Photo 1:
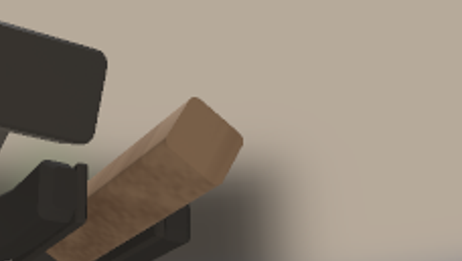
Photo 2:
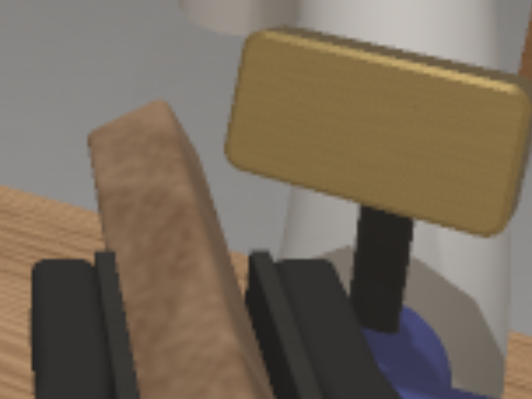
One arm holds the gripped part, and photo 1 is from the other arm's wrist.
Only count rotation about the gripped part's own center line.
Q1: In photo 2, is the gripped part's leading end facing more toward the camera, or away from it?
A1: away
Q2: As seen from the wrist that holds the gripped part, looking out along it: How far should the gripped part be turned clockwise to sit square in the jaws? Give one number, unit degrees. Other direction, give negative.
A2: +30
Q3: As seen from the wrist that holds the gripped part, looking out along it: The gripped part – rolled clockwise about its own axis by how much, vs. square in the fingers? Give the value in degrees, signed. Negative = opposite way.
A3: -30
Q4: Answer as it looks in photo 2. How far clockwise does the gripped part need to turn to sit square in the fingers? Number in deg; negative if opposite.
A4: +30
